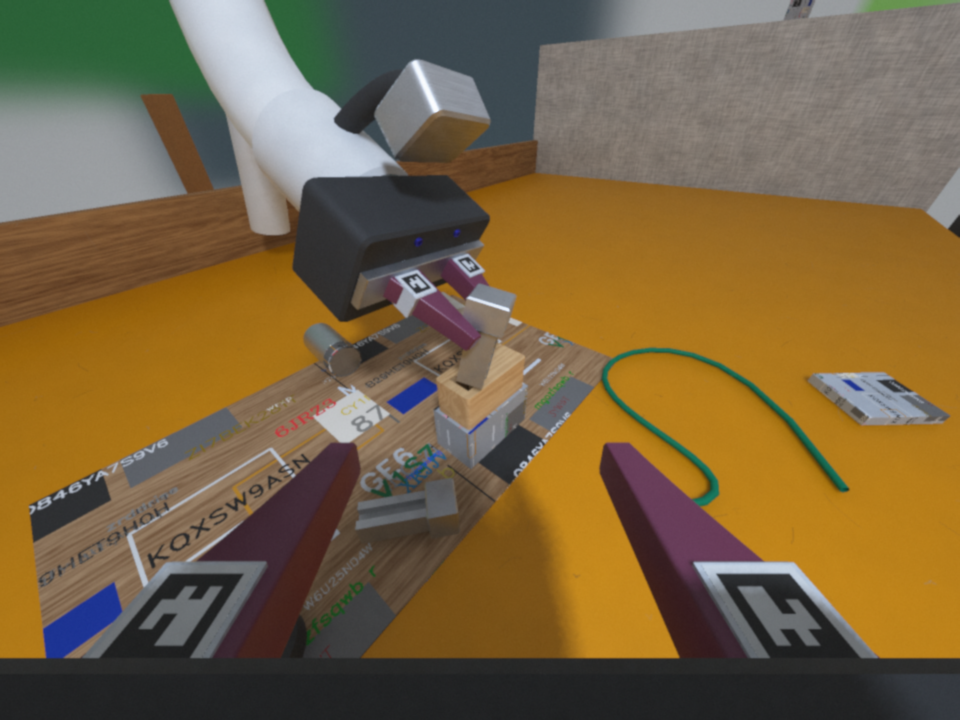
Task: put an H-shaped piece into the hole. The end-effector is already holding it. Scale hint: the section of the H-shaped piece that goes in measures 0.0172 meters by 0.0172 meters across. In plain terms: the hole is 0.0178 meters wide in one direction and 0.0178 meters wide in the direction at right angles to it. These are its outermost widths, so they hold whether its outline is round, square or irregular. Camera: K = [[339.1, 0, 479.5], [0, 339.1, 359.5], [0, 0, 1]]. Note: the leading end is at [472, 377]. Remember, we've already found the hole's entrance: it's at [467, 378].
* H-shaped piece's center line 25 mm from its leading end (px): [480, 345]
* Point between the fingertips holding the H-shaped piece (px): [490, 333]

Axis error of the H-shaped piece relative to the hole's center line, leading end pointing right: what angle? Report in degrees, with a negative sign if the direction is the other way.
-13

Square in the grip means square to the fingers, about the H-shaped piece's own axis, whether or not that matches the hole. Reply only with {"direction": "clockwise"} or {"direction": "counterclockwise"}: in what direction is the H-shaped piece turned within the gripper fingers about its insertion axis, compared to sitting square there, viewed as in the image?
{"direction": "counterclockwise"}

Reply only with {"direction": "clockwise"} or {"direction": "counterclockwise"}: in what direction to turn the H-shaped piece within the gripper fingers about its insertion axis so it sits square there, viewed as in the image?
{"direction": "clockwise"}

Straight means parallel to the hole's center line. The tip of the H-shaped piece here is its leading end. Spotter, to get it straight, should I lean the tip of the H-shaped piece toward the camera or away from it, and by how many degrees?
Away from the camera, 2°

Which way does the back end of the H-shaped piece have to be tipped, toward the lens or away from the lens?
Toward the lens
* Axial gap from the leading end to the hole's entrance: 5.0 mm

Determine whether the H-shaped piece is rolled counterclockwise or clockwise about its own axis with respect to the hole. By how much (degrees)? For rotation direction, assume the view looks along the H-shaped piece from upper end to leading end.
27° counterclockwise

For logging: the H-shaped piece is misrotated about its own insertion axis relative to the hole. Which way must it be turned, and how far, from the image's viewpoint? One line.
clockwise 27 degrees
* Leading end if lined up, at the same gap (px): [467, 372]
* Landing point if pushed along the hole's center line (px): [472, 383]

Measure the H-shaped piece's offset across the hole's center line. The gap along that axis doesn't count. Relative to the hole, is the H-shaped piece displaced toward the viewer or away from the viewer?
Toward the viewer

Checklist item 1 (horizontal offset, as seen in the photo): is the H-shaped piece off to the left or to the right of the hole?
Right

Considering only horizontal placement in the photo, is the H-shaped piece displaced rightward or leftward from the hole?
It's displaced rightward.
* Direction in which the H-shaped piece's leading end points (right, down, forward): [-0.21, 0.81, 0.55]
